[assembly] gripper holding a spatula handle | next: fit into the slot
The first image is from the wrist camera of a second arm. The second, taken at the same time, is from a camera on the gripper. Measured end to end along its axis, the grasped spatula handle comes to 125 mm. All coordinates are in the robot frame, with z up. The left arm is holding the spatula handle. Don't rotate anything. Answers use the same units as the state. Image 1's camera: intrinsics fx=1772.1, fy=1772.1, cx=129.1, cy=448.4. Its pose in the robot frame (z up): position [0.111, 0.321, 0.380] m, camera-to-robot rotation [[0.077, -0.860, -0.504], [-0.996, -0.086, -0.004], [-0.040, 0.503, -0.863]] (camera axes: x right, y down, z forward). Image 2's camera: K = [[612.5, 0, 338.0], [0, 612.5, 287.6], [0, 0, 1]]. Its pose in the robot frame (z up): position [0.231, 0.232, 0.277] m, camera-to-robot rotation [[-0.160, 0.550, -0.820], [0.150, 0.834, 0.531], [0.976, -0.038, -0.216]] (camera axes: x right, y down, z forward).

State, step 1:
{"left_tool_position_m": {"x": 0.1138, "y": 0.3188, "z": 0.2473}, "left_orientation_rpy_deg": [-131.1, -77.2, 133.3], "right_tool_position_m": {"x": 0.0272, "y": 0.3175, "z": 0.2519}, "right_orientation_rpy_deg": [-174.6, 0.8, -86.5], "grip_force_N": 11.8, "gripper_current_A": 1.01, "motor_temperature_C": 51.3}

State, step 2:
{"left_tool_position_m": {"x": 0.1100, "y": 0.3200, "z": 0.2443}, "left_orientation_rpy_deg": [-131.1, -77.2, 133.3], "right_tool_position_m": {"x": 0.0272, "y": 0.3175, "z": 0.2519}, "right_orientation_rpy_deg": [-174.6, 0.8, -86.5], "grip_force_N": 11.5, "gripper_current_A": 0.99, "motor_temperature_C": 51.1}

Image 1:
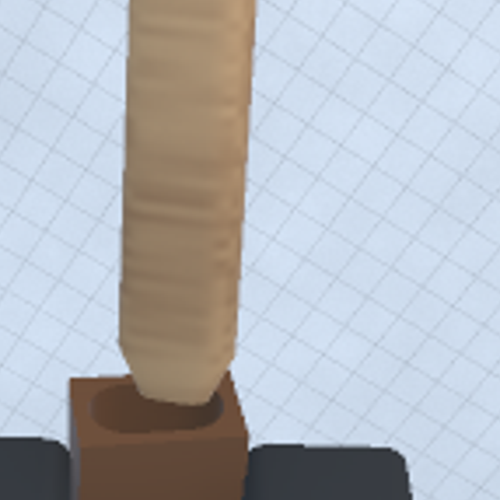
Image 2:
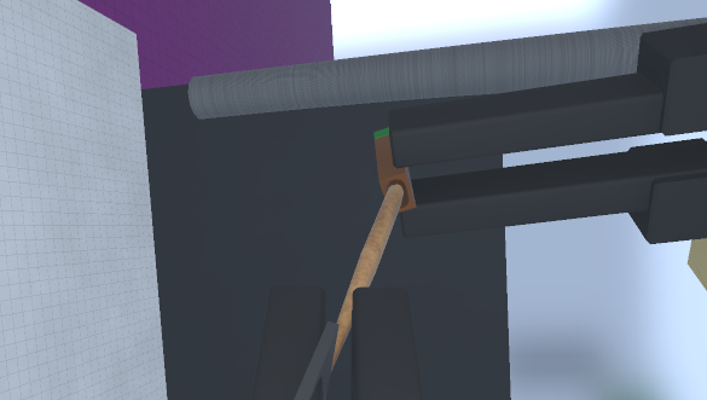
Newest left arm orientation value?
[-131.1, -77.2, 133.3]
